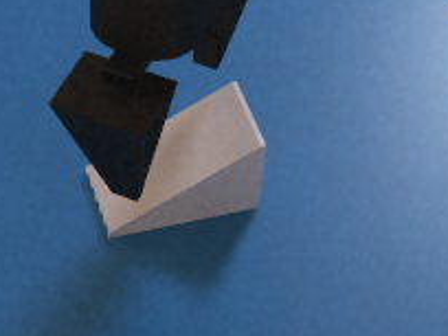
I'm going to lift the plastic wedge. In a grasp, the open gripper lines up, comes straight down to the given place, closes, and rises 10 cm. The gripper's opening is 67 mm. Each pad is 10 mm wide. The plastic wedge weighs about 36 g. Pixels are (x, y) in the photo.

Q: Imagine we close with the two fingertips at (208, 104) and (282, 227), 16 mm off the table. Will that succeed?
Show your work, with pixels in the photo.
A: Way in: clear.
The fingers overlap it by 18 mm from their tips.
Width at the pads: 35 mm
Once gripped, the pads press on it about 5° from head-on.
Weight: about 36 g
Center of mass: (193, 164), 18 mm horizontally from the middle of where it's gripped
The pads can hold that.
Answer: Yes
